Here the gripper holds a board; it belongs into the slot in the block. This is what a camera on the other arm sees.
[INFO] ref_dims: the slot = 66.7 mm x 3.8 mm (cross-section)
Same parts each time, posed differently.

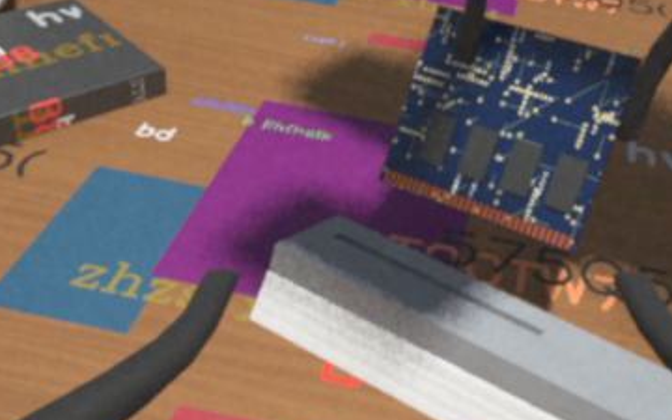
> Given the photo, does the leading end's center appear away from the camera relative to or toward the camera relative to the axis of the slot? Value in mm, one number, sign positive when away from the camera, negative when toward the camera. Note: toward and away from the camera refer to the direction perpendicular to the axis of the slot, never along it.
+16
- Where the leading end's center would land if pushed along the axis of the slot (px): (456, 263)

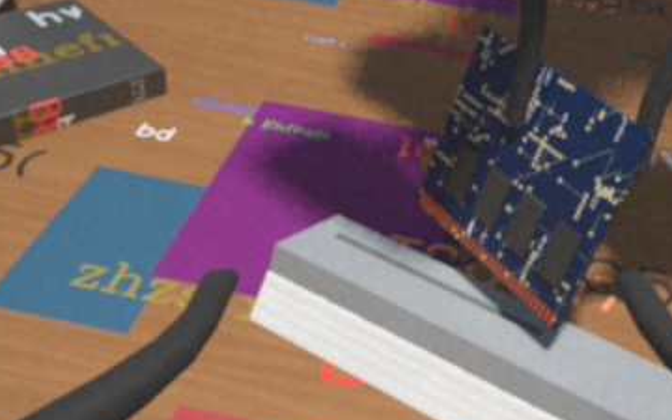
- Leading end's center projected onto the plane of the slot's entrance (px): (470, 292)

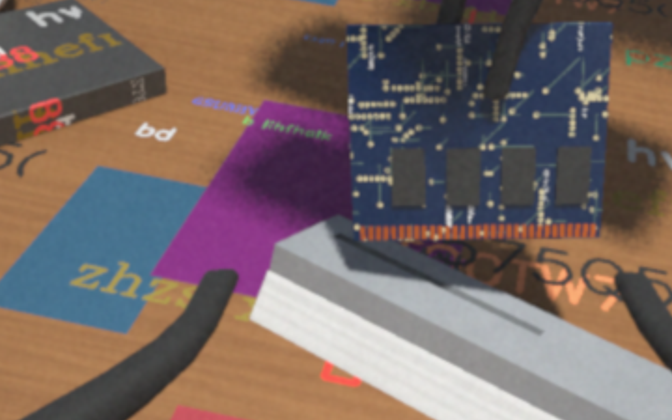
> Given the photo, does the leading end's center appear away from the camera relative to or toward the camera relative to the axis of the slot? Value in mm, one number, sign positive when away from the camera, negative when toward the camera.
-8
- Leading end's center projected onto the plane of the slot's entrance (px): (457, 303)

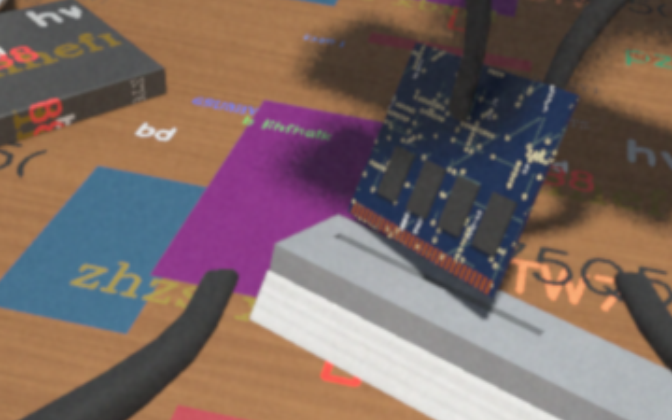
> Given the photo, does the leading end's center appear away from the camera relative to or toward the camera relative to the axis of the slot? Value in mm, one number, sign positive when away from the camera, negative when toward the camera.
+4
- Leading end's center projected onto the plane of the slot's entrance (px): (409, 267)

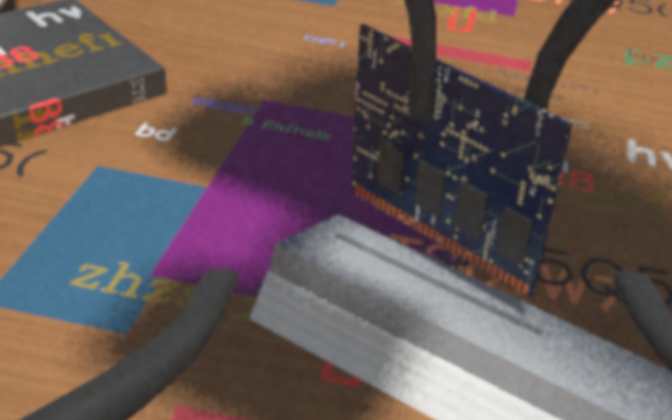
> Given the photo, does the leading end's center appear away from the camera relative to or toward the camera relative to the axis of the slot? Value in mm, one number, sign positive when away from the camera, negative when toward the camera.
+8
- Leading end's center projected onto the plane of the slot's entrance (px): (429, 267)

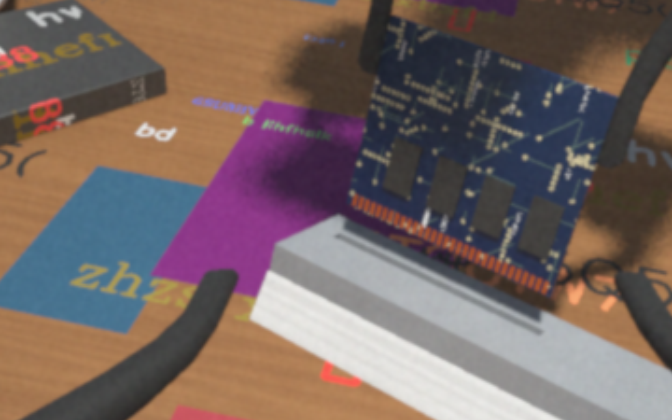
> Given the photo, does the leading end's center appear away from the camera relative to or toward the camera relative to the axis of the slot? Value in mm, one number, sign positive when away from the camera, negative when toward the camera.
0
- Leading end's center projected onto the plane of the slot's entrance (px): (434, 281)

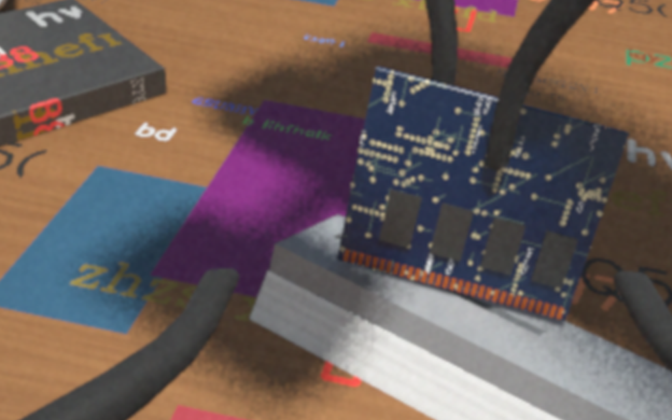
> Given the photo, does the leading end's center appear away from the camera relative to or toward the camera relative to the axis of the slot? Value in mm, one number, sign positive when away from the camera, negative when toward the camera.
-5
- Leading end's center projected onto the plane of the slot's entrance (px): (448, 294)

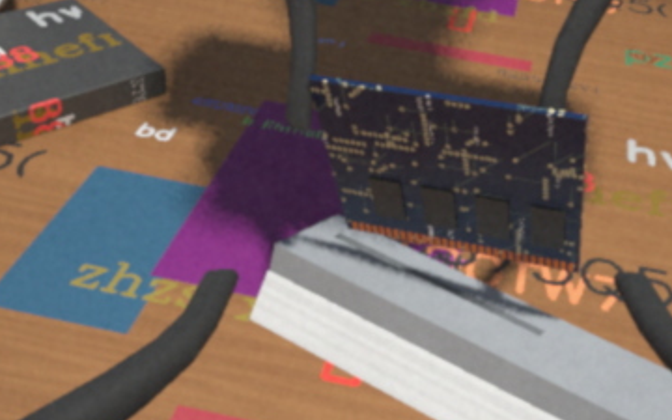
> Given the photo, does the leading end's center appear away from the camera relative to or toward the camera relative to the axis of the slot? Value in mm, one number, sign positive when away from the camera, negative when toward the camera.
-5
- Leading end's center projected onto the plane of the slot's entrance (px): (446, 293)
